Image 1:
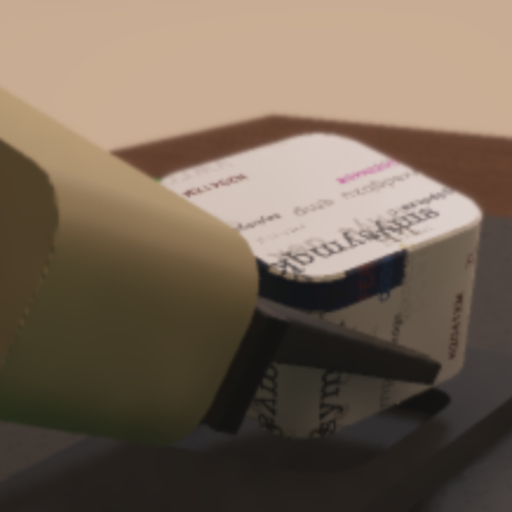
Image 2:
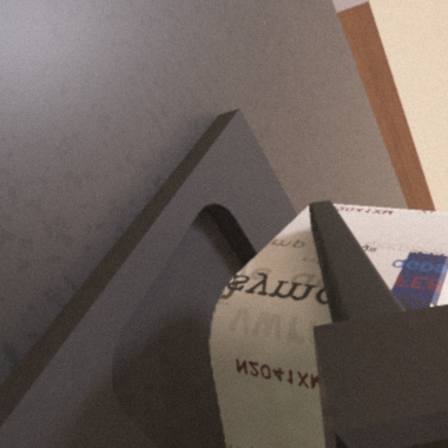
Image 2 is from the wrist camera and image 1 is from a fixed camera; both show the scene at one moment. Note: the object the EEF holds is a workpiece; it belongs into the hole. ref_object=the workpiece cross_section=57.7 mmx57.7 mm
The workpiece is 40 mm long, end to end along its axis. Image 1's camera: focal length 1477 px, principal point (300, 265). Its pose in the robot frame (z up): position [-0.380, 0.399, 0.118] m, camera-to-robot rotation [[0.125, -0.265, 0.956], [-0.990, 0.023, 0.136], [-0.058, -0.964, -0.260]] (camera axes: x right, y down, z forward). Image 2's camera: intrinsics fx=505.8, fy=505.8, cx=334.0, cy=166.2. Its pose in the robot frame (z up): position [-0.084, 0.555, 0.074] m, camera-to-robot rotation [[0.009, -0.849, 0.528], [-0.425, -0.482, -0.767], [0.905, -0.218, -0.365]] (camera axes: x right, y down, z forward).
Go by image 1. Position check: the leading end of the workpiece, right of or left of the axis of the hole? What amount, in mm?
Right, 2.4 mm
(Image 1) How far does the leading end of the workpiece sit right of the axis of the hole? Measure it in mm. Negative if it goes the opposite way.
2.4
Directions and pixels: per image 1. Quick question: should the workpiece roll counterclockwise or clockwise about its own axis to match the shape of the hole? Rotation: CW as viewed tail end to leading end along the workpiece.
Counterclockwise
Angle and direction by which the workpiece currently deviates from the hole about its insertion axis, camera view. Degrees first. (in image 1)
16° clockwise
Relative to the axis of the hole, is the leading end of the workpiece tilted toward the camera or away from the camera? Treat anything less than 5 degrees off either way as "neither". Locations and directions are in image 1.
Away
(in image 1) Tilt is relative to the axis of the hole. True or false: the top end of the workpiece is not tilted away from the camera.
True
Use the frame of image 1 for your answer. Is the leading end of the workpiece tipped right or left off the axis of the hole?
Left
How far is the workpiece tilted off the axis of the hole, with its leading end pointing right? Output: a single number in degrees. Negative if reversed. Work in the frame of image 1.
-6
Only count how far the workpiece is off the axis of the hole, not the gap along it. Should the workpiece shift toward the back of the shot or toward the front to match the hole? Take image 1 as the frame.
Toward the back
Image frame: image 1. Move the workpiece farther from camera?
Yes
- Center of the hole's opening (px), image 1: (300, 414)
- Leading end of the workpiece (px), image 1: (307, 351)
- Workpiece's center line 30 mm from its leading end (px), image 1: (314, 237)
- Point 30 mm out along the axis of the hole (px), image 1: (293, 292)
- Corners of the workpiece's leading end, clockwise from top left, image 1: (138, 336), (317, 269), (477, 365), (294, 450)
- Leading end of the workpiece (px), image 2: (287, 343)
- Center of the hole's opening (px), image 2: (227, 345)
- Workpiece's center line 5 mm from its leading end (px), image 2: (305, 346)
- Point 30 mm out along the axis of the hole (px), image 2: (336, 334)
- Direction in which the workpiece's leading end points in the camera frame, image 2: [-0.93, -0.04, 0.36]
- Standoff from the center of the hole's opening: 15.7 mm
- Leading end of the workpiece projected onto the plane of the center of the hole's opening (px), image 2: (233, 348)
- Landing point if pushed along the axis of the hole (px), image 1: (311, 414)
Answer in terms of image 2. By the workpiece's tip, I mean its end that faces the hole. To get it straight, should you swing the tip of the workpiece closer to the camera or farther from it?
farther
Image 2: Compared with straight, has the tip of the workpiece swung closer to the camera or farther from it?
closer
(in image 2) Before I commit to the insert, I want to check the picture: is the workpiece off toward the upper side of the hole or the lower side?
It's off toward the lower side in the picture.
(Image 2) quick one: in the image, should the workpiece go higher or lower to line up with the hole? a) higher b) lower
a
